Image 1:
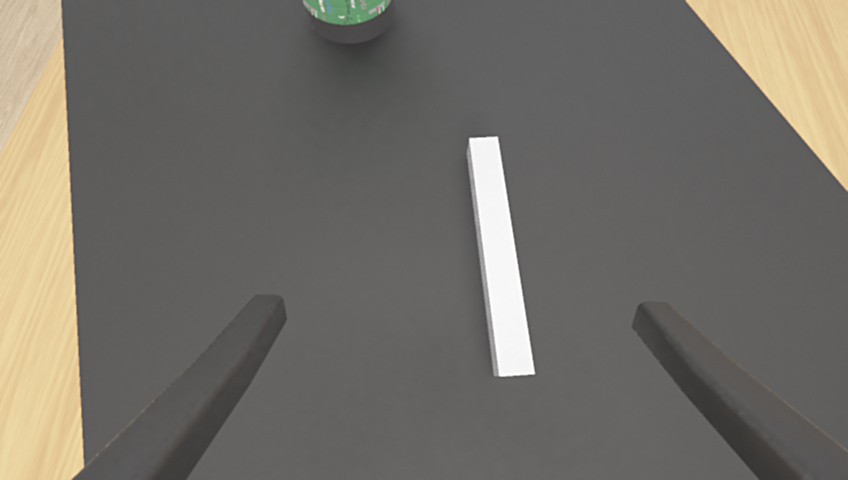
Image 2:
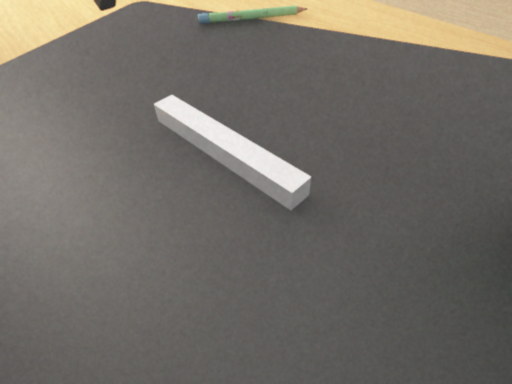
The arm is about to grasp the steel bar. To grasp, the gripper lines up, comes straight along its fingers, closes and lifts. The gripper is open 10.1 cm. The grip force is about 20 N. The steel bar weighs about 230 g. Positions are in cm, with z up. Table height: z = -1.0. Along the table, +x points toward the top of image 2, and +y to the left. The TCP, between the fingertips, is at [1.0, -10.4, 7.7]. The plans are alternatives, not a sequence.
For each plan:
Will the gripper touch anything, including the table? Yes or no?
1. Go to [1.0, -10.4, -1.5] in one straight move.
Yes
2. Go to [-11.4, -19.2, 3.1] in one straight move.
No
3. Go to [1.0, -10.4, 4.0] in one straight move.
No
